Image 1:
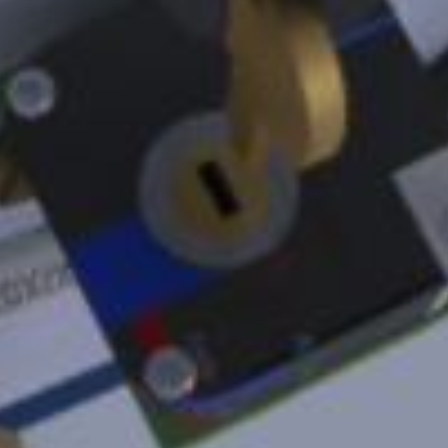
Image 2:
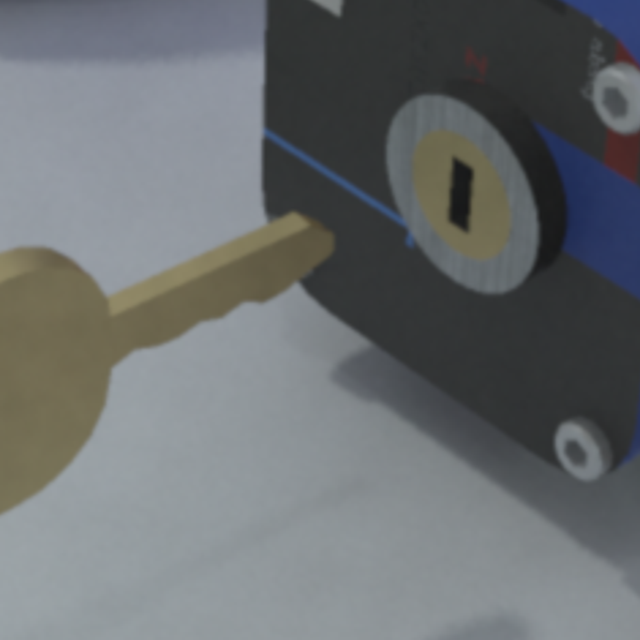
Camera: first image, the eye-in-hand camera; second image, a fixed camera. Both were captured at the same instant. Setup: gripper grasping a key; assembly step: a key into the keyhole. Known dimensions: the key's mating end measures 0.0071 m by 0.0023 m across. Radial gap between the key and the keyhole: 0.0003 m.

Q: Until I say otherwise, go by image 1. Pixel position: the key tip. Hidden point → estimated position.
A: [242, 144]
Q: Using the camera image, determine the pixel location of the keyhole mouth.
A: [218, 188]
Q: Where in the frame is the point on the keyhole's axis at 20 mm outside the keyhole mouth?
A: [213, 146]
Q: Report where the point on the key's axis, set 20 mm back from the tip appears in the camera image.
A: [252, 87]
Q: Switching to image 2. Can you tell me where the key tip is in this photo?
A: [325, 237]
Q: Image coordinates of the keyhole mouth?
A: [461, 195]
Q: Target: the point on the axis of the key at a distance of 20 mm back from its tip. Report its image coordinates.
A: [151, 317]
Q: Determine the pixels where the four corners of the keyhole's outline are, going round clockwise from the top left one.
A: [452, 154], [474, 168], [469, 234], [448, 221]
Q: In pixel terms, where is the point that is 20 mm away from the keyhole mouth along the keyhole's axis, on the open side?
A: [305, 279]
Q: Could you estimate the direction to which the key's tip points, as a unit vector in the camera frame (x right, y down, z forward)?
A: [0.76, -0.41, 0.50]
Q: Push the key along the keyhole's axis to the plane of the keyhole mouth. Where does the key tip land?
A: [433, 179]
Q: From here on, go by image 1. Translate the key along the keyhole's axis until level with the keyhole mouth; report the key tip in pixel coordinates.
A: [243, 174]
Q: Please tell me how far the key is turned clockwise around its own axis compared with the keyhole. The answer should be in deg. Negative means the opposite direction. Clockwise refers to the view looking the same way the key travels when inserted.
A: 3
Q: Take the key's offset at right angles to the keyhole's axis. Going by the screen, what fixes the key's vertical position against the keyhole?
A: Bring it lower
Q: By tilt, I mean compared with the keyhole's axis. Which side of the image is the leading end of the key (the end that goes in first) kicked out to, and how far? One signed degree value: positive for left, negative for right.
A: 4°
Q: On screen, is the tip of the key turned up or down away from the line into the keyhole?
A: down
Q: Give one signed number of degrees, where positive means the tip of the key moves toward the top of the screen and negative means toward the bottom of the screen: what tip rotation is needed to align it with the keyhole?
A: 2
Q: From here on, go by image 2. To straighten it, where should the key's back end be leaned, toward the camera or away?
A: It should be leaned toward the camera.
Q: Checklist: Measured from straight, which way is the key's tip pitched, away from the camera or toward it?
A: The tip is pitched 3° toward the camera.
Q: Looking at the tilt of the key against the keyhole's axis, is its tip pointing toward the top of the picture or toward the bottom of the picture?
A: Down
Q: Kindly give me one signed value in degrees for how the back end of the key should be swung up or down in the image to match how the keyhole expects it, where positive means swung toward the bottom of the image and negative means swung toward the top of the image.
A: +3°
